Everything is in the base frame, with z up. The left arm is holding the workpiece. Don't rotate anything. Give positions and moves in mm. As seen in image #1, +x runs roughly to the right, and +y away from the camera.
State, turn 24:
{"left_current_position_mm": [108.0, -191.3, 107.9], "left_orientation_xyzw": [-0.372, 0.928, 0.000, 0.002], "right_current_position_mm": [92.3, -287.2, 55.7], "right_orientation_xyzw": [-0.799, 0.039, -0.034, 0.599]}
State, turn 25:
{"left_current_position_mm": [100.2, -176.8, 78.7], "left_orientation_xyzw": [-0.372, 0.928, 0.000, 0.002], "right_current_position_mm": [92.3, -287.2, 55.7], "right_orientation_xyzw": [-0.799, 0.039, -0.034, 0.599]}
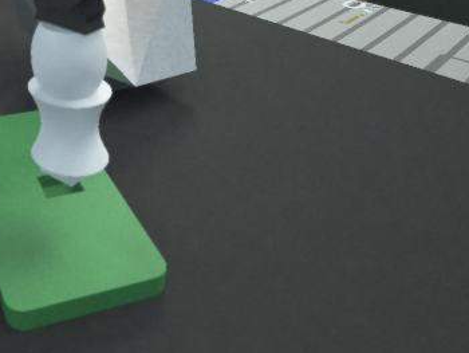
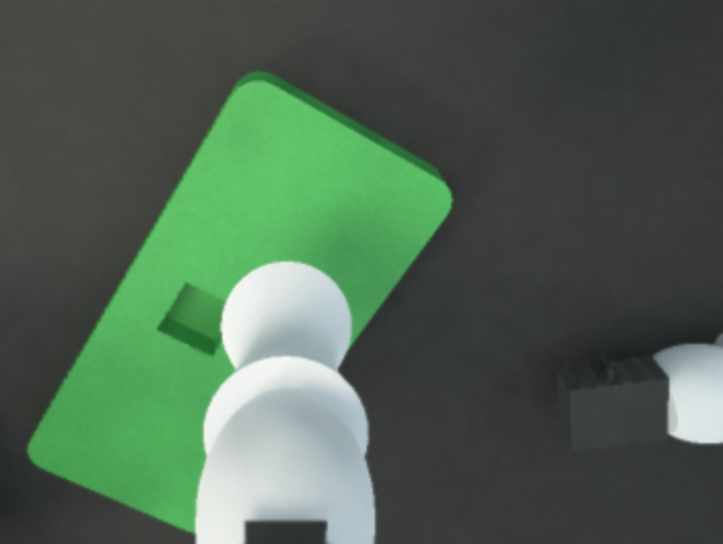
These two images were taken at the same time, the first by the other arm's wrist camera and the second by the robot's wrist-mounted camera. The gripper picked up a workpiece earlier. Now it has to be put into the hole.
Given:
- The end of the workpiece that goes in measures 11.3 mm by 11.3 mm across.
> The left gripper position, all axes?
[100.2, -176.8, 78.7]
